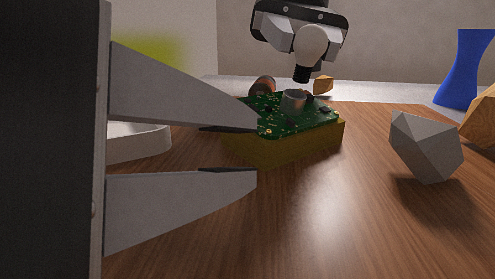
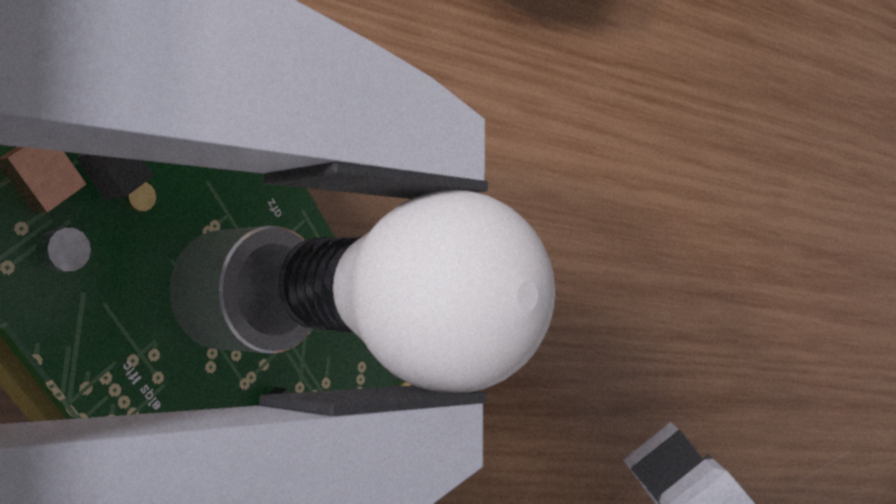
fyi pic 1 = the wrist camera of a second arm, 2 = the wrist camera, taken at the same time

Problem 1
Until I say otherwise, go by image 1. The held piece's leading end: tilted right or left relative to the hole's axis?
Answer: right
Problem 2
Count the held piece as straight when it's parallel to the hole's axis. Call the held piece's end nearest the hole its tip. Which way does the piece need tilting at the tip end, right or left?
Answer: Left
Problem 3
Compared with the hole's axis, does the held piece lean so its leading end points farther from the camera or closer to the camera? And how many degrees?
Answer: closer, 1°
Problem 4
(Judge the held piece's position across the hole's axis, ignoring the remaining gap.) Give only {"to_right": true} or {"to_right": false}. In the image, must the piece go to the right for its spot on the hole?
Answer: {"to_right": false}
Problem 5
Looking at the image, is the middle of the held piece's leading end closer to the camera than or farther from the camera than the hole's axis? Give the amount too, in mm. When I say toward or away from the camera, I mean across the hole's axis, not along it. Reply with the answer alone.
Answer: farther, 1.3 mm
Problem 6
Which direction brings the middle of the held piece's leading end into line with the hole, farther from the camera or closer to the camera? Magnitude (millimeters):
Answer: closer, 1.3 mm
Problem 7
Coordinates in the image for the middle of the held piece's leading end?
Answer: (300, 80)
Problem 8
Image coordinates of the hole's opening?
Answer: (295, 94)
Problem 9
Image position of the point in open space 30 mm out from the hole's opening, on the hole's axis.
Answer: (306, 58)
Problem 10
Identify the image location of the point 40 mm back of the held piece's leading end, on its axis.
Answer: (313, 28)
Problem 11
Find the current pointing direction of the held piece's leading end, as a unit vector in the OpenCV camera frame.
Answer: [-0.13, 0.82, 0.55]
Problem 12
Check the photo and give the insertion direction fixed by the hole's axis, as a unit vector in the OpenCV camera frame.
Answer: [-0.18, 0.80, 0.58]
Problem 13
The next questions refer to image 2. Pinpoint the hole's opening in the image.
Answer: (275, 289)
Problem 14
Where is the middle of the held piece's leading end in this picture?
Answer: (314, 282)
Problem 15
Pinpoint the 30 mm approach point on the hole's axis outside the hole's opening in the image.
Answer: (404, 288)
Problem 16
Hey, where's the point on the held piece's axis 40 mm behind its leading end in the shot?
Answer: (510, 294)
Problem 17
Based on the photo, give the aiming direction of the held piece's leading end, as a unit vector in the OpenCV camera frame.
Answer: [-0.69, -0.01, 0.73]
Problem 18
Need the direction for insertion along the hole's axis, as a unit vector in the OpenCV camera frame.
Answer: [-0.71, 0.03, 0.70]
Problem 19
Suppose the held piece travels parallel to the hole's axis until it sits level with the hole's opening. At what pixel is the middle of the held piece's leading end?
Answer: (269, 283)
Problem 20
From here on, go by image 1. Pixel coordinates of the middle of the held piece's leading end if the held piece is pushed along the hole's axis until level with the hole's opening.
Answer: (296, 93)
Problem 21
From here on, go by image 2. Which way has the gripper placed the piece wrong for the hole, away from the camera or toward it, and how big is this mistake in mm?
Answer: Toward the camera, 1.1 mm.
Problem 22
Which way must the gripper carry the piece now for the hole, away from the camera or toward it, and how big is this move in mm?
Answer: Away from the camera, 1.1 mm.
